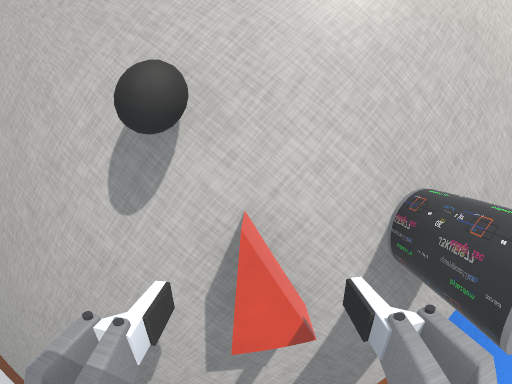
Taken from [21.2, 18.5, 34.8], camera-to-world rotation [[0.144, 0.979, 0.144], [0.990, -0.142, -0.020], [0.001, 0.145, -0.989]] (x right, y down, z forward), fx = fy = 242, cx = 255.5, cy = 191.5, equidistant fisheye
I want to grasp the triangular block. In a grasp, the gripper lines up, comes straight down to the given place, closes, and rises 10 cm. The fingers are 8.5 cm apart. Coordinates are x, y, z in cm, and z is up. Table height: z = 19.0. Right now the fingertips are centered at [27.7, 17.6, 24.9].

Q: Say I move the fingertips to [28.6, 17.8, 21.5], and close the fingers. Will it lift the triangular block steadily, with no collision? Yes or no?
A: Yes

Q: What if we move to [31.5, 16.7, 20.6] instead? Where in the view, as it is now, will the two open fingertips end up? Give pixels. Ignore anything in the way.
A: [193, 308] and [312, 307]

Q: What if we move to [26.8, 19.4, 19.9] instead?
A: [218, 242] and [344, 238]

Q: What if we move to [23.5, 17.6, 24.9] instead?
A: [151, 214] and [341, 211]

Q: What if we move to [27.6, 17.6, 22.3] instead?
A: [185, 271] and [330, 268]

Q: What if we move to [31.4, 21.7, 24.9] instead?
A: [263, 345] and [403, 325]

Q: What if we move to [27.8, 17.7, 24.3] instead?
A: [177, 291] and [341, 287]

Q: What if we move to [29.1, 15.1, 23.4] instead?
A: [149, 303] and [293, 308]

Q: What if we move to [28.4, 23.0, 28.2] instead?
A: [292, 345] and [464, 306]
